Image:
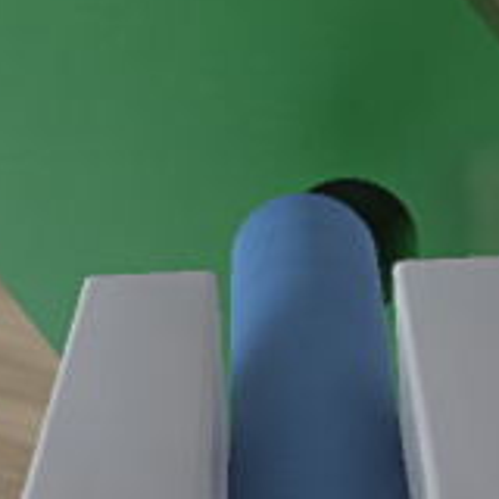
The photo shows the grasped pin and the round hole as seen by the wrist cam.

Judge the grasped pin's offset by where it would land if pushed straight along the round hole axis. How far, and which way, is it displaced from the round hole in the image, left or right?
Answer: 3.1 mm left

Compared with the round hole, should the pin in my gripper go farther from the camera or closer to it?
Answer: It should go farther from the camera.

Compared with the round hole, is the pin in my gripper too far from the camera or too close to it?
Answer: It's too close to the camera.

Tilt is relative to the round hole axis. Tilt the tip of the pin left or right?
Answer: Right

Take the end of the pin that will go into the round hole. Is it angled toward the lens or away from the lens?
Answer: Toward the lens
